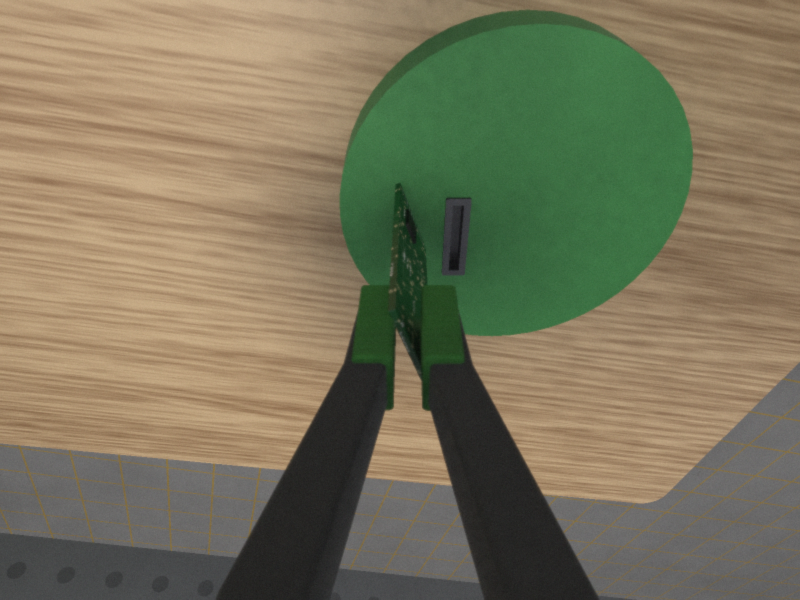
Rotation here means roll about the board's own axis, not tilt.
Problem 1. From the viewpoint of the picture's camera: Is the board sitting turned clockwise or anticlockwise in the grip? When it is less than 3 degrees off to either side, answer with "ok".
Anticlockwise
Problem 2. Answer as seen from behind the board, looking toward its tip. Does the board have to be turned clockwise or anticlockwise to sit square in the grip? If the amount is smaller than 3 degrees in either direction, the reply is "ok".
Clockwise
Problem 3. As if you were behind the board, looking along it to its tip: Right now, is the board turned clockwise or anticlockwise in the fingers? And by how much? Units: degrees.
20 degrees anticlockwise
